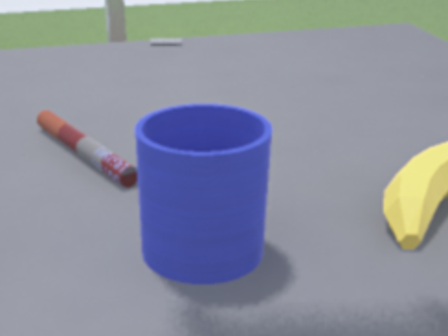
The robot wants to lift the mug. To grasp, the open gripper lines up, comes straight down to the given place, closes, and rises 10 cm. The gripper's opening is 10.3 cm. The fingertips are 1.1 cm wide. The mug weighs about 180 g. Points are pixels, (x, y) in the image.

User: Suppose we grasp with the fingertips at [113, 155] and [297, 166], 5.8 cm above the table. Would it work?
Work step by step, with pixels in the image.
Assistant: Way in: clear.
The fingers overlap it by 1.9 cm from their tips.
Width at the pads: 7.3 cm
Once gripped, the pads press on it head-on.
Weight: about 180 g
Center of mass: [205, 196], 0.7 cm horizontally from the middle of where it's gripped
The pads can hold that.
Answer: Yes
